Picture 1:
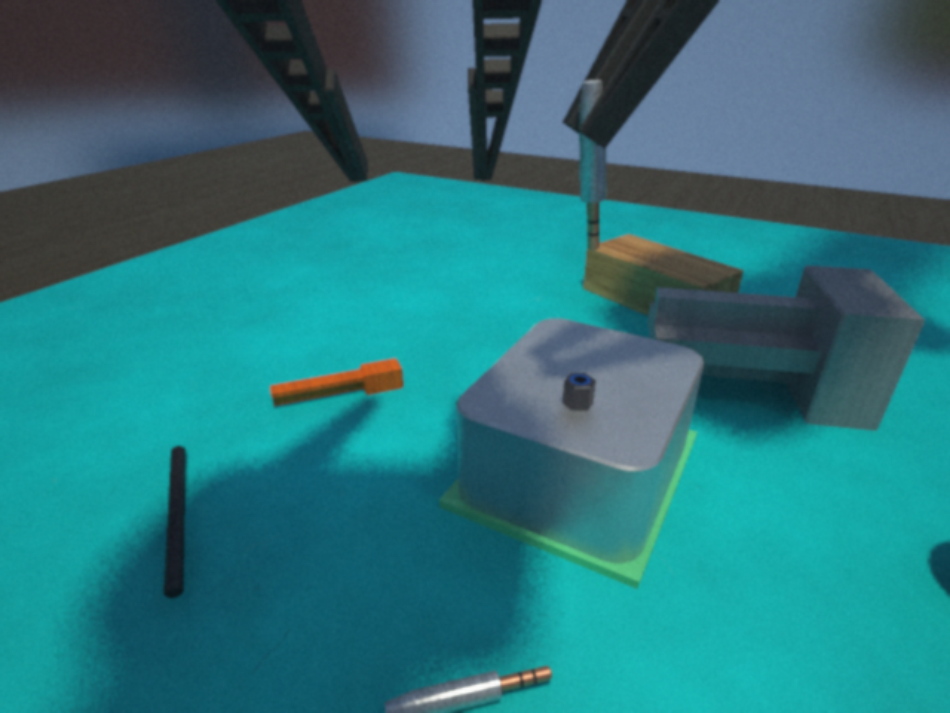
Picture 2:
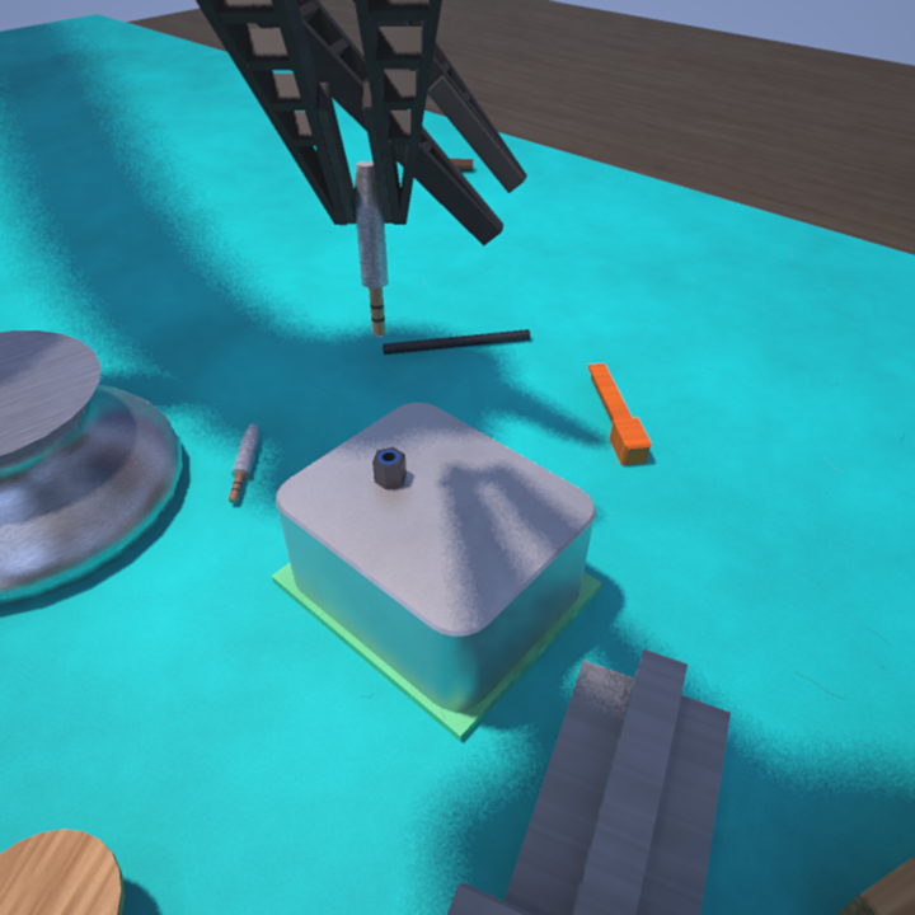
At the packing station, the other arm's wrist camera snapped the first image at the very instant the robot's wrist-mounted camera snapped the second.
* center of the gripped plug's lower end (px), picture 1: [593, 248]
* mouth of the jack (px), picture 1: [580, 379]
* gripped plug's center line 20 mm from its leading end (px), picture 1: [592, 176]
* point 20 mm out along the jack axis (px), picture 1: [585, 322]
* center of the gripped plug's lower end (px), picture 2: [379, 334]
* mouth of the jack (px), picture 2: [388, 457]
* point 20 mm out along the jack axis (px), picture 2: [384, 404]
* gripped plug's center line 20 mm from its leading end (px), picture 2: [373, 259]
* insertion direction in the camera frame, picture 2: [-0.01, 0.74, 0.68]
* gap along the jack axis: 43.1 mm
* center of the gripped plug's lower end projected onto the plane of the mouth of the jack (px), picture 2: [388, 457]
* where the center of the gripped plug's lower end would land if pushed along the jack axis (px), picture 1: [580, 379]
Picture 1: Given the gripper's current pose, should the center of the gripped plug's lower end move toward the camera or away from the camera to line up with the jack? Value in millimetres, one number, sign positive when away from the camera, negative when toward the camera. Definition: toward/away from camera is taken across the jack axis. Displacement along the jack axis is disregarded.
0.1
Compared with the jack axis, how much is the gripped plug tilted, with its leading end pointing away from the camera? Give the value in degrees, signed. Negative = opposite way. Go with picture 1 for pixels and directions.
4
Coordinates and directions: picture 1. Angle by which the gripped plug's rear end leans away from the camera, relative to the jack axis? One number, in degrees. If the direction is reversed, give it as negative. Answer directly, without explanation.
-4
